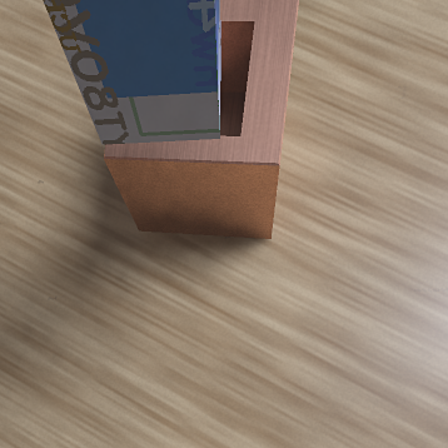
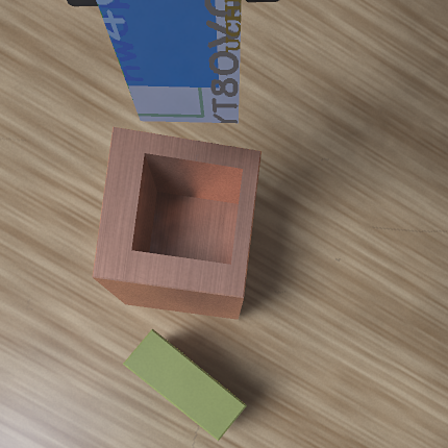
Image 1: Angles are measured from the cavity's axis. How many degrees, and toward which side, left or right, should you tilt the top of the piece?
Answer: 2 degrees, left
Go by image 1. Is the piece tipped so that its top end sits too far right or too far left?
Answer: right
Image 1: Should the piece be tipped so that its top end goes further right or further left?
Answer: left
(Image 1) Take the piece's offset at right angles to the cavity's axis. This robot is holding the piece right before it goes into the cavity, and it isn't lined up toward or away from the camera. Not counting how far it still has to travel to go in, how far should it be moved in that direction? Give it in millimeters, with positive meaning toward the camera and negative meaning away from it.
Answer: -21.6 mm
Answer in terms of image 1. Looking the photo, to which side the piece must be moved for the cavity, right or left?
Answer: Right
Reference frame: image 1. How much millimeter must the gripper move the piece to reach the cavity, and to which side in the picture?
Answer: 6.5 mm to the right
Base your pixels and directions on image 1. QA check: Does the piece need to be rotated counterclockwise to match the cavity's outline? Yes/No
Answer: No
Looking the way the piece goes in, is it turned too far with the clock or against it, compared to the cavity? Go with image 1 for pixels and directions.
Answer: Against it
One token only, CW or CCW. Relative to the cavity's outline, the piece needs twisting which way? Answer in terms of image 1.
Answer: CW
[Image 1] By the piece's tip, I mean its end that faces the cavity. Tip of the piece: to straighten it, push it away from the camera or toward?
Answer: Away
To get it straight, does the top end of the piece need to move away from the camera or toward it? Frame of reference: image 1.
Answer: Toward
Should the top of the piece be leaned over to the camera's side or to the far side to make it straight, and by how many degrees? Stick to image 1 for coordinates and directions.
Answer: To the camera's side, 2 degrees.
